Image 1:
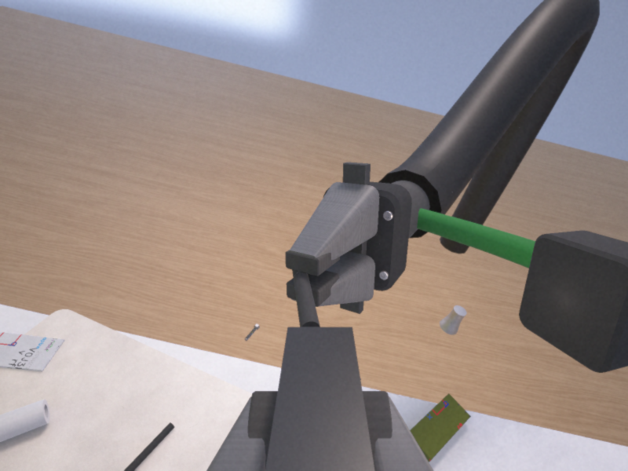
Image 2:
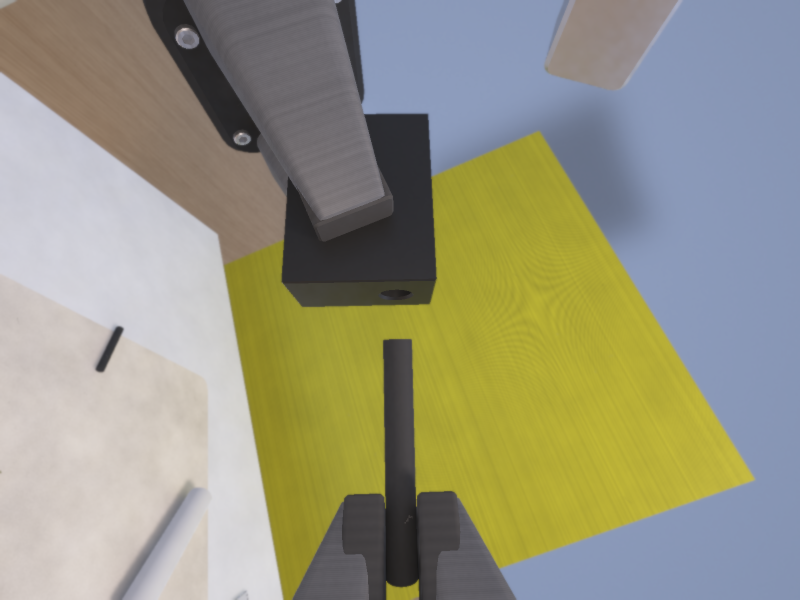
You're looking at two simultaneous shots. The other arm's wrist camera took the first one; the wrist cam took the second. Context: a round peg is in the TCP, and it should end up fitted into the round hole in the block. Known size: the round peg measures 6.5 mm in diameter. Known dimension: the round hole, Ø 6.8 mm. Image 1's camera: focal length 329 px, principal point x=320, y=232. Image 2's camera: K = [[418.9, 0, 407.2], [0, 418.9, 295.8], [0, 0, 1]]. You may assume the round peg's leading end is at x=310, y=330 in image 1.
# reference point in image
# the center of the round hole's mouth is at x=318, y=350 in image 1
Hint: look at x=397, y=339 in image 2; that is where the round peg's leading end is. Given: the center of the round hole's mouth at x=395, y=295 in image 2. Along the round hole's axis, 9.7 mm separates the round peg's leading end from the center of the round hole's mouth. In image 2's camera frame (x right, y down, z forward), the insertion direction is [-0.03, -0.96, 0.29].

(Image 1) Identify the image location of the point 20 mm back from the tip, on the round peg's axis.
x=304, y=298
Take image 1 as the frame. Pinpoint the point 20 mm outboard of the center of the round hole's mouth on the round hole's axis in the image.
x=318, y=312
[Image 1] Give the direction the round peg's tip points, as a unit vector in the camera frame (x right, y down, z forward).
[0.14, 0.32, -0.94]
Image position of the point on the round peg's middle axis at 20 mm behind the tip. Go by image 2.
x=399, y=432
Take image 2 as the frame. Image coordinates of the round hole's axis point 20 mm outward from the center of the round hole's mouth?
x=397, y=385
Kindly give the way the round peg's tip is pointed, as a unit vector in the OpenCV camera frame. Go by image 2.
[-0.02, -0.99, 0.16]
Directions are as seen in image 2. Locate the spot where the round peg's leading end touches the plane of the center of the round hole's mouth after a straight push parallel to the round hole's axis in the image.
x=396, y=298
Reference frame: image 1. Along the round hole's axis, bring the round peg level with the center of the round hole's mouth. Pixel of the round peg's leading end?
x=309, y=350
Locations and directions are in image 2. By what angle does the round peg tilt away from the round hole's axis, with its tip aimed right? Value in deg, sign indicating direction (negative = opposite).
0
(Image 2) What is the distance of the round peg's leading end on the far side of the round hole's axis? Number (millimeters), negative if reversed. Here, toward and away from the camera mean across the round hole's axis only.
2.5
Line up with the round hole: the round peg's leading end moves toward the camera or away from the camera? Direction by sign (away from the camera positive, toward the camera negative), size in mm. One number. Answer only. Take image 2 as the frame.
-2.5
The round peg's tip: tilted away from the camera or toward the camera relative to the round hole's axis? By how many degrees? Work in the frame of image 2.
8 degrees toward
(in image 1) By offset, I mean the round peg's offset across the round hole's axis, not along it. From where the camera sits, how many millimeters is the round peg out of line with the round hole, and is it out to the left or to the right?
2.5 mm, to the left
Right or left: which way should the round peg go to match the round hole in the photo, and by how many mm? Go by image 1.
Right, 2.5 mm
